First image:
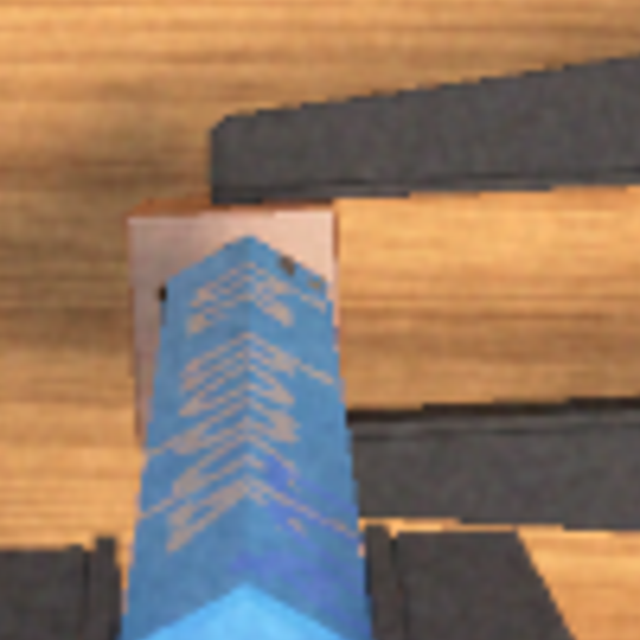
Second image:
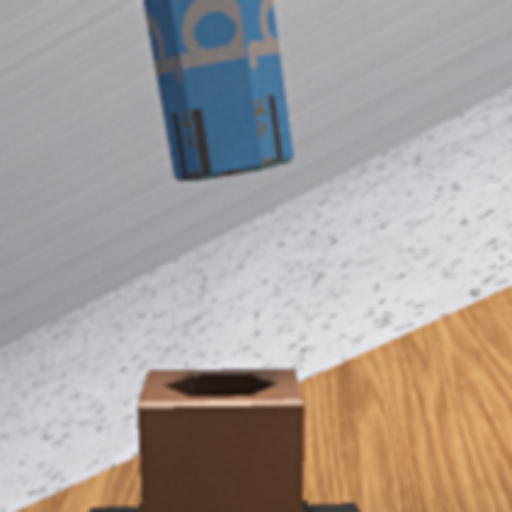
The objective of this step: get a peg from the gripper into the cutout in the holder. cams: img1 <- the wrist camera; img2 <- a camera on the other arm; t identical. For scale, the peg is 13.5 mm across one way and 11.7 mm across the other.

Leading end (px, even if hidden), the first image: x=247, y=324
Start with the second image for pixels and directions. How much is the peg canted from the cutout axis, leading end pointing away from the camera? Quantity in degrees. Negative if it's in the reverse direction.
0
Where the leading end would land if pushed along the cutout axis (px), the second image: x=237, y=386
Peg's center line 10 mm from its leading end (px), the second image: x=219, y=74
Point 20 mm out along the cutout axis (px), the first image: x=234, y=348
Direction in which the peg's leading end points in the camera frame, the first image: [0.00, -0.38, 0.92]
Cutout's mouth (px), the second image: x=220, y=384
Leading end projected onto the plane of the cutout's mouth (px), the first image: x=247, y=304
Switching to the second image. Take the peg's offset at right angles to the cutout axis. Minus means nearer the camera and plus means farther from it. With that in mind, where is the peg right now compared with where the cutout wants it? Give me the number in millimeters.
-1.1 mm
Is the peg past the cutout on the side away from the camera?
No
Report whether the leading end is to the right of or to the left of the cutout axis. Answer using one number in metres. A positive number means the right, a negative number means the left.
0.0020
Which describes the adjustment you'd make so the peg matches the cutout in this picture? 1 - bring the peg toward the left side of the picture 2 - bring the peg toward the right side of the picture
1
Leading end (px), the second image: x=234, y=172
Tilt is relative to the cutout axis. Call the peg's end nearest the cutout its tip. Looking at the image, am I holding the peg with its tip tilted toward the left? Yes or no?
No
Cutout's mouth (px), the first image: x=235, y=329
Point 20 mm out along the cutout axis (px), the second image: x=217, y=211
